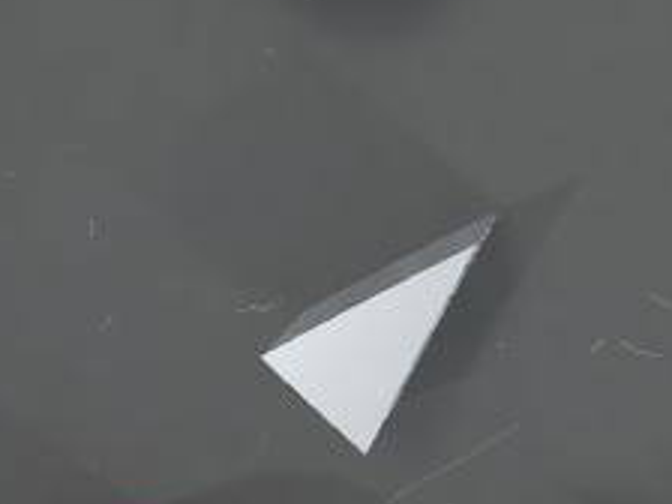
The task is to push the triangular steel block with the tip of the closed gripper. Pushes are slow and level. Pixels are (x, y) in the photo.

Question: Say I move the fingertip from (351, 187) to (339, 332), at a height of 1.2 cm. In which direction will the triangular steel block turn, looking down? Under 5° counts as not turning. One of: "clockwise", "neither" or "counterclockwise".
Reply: counterclockwise
